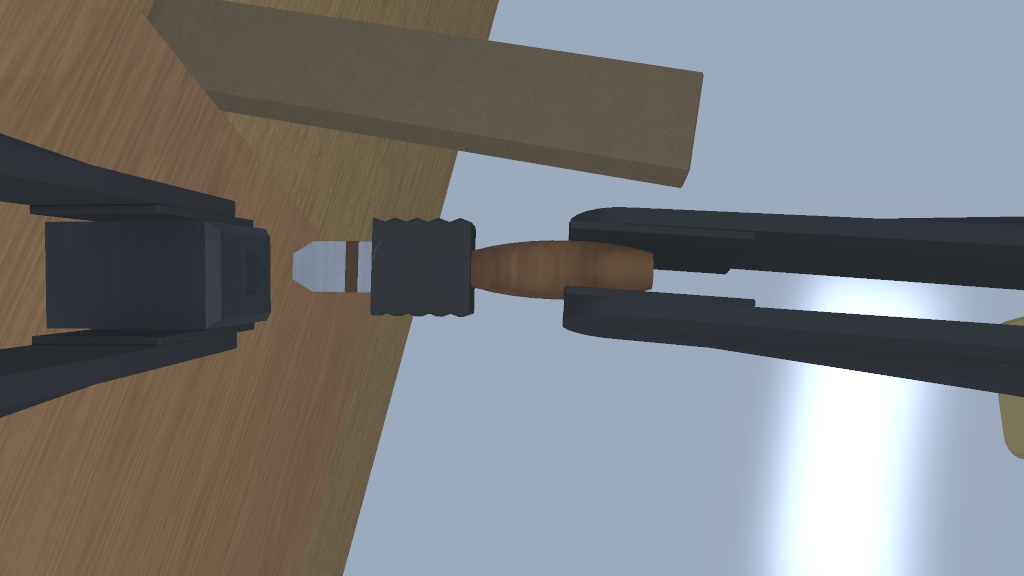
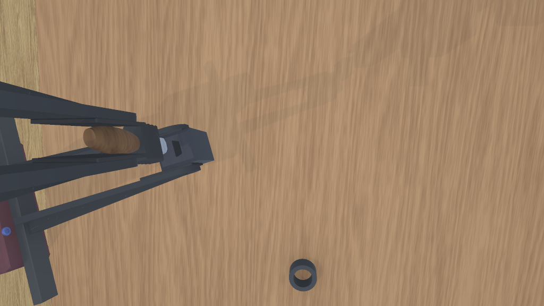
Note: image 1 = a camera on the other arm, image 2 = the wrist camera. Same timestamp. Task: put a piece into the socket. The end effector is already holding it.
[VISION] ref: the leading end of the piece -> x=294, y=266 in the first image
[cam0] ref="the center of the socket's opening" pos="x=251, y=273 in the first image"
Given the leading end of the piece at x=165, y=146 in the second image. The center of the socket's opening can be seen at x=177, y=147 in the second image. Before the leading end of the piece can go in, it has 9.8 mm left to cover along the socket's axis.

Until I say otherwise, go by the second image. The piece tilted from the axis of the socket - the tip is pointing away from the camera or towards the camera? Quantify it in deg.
2° away
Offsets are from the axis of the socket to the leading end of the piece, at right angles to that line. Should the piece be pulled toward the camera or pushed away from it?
pulled
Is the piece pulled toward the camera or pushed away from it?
pushed
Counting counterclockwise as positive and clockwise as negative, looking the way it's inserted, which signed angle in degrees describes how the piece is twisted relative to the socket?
-4°
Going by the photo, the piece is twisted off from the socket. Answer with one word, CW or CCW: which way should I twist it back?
CCW
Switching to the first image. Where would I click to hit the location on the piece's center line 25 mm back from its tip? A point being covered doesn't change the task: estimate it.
x=425, y=268
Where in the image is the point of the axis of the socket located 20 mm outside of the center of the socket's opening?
x=351, y=273
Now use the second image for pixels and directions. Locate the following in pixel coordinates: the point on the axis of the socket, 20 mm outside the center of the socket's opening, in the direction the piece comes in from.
x=161, y=146
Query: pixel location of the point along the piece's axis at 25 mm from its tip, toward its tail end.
x=144, y=143
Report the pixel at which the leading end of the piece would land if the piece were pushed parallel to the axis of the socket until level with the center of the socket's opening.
x=172, y=147
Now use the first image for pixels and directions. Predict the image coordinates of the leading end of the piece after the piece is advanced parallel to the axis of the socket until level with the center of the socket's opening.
x=245, y=266
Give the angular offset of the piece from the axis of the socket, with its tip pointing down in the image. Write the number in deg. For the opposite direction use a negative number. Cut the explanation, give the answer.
-1
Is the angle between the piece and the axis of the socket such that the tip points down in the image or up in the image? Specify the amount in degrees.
1° up
